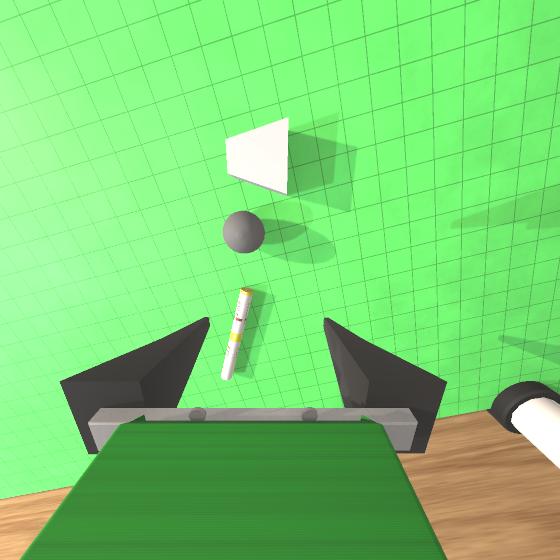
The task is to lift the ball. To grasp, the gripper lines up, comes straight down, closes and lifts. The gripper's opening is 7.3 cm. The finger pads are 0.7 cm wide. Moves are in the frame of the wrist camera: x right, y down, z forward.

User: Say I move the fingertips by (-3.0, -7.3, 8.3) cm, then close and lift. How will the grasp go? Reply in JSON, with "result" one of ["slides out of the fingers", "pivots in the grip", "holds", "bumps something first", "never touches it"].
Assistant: {"result": "slides out of the fingers"}

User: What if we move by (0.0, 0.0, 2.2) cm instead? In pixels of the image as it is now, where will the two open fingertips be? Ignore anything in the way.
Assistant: (219, 315) and (317, 316)
